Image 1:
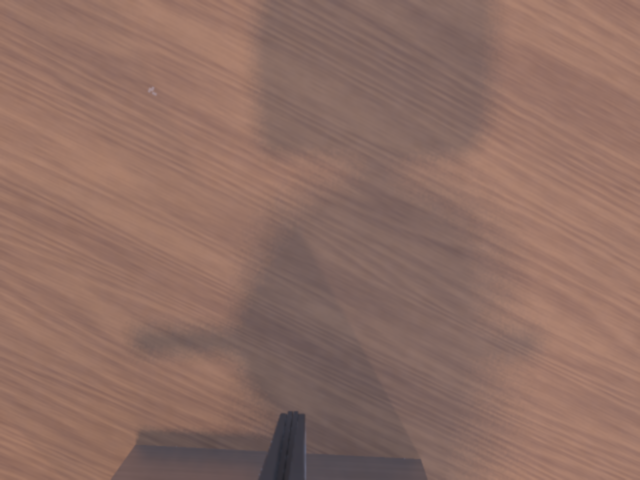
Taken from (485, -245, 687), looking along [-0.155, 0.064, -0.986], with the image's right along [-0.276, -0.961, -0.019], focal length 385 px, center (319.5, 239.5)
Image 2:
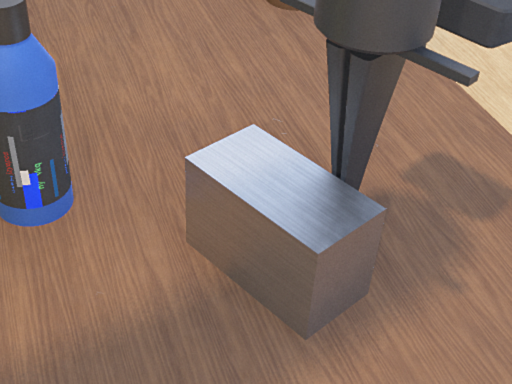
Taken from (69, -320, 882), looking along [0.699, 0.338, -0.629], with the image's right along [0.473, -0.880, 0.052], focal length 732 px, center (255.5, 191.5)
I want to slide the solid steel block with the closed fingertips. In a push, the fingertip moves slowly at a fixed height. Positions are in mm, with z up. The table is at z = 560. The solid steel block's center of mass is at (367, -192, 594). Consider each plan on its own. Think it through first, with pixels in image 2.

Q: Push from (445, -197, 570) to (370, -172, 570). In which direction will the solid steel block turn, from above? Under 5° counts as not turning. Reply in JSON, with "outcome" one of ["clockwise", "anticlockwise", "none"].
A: Center of mass: (278, 226)
Path: (333, 189) to (248, 241)
Looking along the push, its line passes 20 mm right of the center of mass.
Pushing on the right turns it counterclockwise.
Answer: {"outcome": "anticlockwise"}

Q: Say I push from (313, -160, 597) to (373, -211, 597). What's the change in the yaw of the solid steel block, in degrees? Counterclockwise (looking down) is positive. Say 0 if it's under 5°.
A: Center of mass: (278, 226)
Path: (183, 258) to (312, 228)
Looking along the push, its line passes 11 mm right of the center of mass.
Pushing on the right turns it counterclockwise.
Answer: 22

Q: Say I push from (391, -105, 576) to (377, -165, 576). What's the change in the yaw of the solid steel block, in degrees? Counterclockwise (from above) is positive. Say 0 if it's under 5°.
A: Center of mass: (278, 226)
Path: (176, 180) to (246, 223)
Looking along the push, its line passes 4 mm left of the center of mass.
That leaves almost no lever to turn it.
Answer: 0

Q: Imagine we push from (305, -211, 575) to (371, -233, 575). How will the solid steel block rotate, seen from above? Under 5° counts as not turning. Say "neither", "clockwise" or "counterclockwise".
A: Center of mass: (278, 226)
Path: (255, 330) to (341, 270)
Looking along the push, its line passes 38 mm right of the center of mass.
Pushing on the right turns it counterclockwise.
Answer: counterclockwise

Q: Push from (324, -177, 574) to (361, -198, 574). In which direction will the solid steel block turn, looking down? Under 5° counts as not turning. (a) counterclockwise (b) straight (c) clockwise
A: Center of mass: (278, 226)
Path: (219, 284) to (281, 260)
Looking along the push, its line passes 9 mm right of the center of mass.
Pushing on the right turns it counterclockwise.
Answer: a

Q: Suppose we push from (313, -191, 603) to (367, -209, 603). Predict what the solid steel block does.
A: Center of mass: (278, 226)
Path: (232, 269) to (306, 223)
Looking along the push, its line passes 16 mm right of the center of mass.
Pushing on the right turns it counterclockwise.
Answer: It slides, and turns counterclockwise by about 30° (seen from above).
